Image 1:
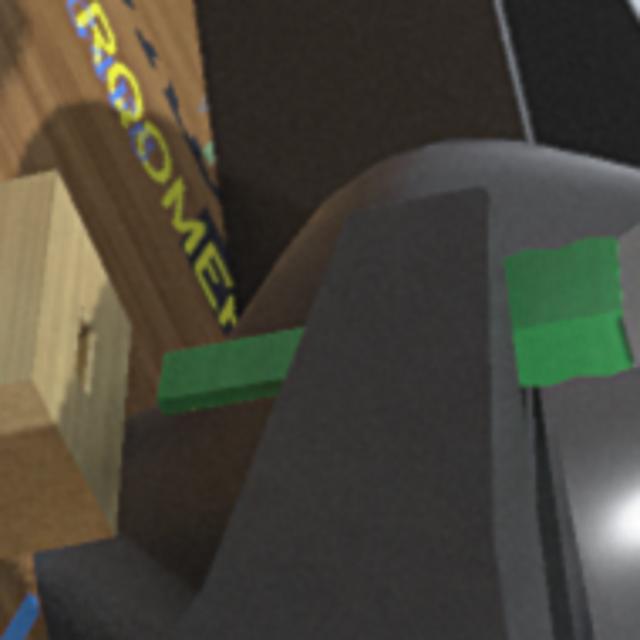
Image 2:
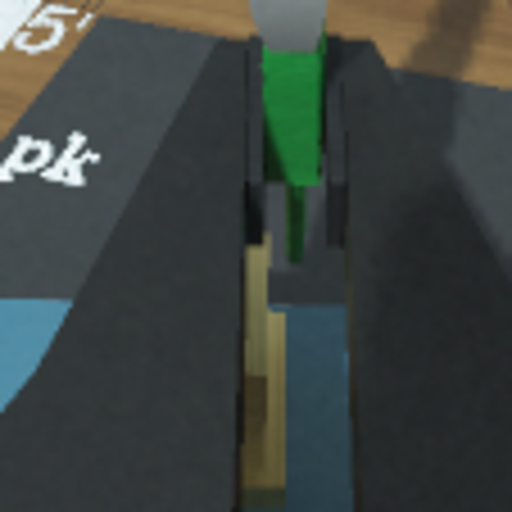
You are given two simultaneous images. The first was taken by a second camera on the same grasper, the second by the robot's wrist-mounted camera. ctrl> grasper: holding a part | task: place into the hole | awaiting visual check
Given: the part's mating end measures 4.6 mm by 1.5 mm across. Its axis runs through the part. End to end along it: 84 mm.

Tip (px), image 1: (164, 383)
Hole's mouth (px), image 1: (85, 350)
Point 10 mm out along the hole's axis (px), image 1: (245, 317)
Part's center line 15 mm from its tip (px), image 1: (386, 343)
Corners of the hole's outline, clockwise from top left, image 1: (82, 307), (94, 330), (88, 394), (76, 370)
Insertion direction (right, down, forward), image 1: [-0.97, 0.21, 0.13]
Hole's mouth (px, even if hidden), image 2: (194, 299)
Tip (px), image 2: (296, 246)
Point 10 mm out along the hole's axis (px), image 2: (192, 228)
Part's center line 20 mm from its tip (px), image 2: (295, 105)
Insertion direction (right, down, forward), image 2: [0.00, 0.79, 0.61]
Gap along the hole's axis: 1.6 mm
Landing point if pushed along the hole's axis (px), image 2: (295, 257)
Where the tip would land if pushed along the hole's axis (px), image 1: (141, 388)
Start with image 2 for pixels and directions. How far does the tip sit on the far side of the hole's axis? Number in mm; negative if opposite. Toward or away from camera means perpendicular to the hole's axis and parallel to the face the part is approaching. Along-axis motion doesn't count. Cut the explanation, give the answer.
+5.4
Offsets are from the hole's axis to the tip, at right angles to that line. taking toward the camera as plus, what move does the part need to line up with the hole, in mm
+5.4 mm
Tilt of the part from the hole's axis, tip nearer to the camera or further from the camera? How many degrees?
3.3 degrees further
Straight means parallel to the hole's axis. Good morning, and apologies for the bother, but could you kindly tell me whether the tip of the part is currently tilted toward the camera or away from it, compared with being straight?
Away
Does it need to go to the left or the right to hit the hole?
left
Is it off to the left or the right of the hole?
right
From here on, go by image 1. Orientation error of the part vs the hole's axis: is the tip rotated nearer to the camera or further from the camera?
Further
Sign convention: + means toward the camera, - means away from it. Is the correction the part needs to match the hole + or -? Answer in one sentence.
The correction is +.
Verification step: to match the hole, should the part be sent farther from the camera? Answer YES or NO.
NO
